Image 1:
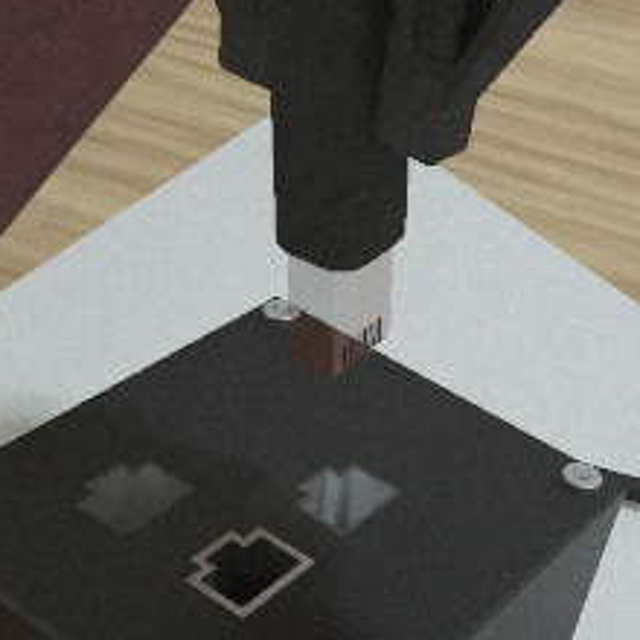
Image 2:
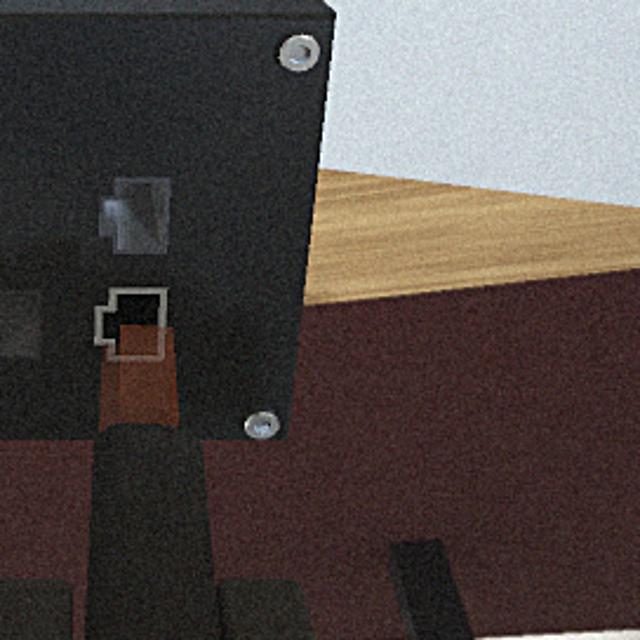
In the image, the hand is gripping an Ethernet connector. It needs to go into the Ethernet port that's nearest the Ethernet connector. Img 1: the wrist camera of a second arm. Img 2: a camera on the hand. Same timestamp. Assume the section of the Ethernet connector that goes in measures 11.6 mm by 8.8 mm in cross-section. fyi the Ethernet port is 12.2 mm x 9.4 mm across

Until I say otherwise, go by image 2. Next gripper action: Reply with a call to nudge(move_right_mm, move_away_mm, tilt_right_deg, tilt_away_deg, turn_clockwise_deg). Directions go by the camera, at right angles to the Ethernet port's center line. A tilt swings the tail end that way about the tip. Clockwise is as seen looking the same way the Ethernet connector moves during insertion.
nudge(2.7, -4.2, 6, -4, 0)

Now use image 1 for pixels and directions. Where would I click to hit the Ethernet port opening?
(348, 498)

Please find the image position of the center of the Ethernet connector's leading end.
(340, 348)

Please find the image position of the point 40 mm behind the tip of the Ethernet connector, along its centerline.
(341, 17)

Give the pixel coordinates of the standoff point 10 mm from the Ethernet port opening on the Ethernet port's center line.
(358, 441)

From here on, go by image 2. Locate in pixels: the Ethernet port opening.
(141, 216)

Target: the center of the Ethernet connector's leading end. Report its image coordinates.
(144, 358)

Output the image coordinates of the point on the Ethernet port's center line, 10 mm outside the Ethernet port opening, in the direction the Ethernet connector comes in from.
(148, 254)

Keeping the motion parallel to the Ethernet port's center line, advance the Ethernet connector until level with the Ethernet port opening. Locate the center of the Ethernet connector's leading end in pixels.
(127, 241)

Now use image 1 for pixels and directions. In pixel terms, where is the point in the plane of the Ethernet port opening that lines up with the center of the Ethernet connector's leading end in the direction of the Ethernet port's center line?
(317, 506)

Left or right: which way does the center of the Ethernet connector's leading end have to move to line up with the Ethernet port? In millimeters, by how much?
Right, 4.1 mm

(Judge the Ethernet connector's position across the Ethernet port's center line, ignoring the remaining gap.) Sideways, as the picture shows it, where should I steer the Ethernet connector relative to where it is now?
Further right
